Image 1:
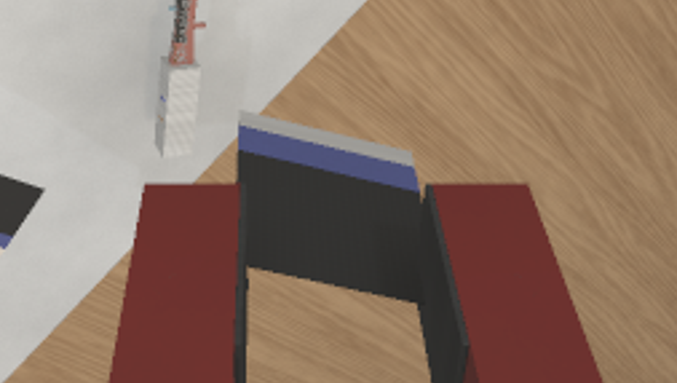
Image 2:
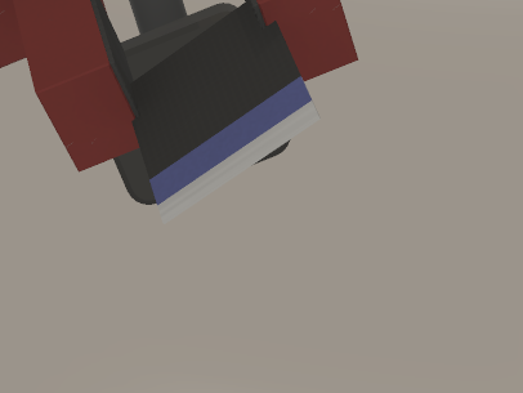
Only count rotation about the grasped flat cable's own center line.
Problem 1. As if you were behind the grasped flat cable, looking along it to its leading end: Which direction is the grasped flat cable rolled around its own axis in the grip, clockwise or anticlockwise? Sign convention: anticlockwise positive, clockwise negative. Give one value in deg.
-17
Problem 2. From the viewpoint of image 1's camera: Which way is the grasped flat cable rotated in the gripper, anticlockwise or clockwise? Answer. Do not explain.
Clockwise
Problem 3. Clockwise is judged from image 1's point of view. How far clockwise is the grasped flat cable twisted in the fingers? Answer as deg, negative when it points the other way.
+17
